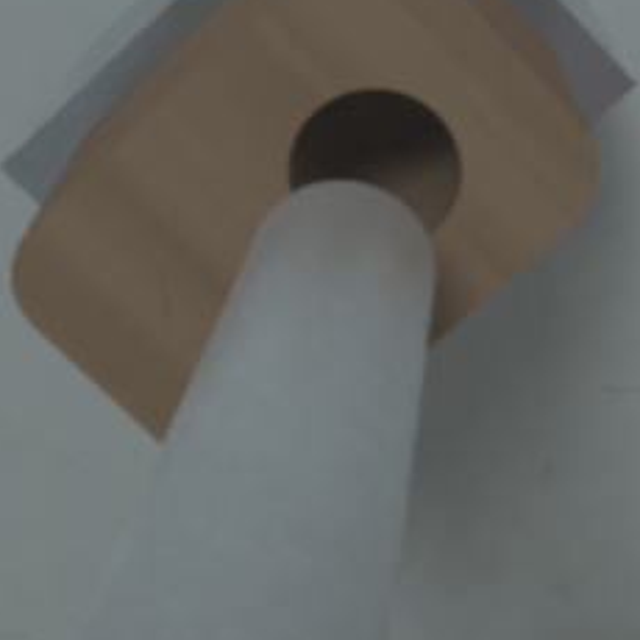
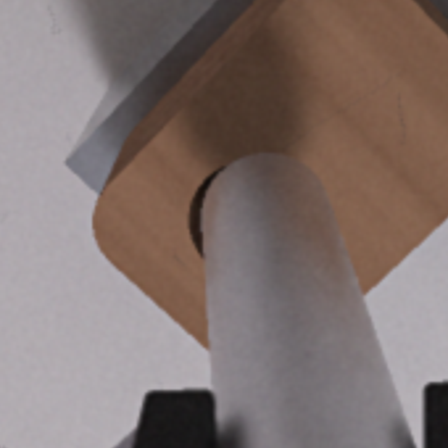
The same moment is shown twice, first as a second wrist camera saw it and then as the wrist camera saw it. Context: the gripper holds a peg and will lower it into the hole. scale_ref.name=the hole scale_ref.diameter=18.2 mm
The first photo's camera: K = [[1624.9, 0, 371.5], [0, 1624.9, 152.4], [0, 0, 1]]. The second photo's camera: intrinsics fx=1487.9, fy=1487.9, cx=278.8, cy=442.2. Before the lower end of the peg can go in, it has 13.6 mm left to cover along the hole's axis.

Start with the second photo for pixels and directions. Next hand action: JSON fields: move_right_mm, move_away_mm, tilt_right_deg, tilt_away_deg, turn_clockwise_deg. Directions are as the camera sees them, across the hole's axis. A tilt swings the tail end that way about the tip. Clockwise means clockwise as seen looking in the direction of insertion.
{"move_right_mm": -2.2, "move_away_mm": 5.2, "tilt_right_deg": -4, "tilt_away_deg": 0, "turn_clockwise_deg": 0}
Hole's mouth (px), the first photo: (374, 172)
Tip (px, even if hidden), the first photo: (344, 263)
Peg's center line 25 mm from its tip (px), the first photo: (314, 370)
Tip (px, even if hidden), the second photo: (265, 214)
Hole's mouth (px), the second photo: (249, 221)
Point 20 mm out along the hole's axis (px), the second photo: (245, 263)
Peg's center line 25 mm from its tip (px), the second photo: (277, 270)
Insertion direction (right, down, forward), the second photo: [0.01, -0.42, 0.91]
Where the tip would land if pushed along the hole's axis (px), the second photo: (267, 188)
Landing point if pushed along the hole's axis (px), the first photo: (347, 216)
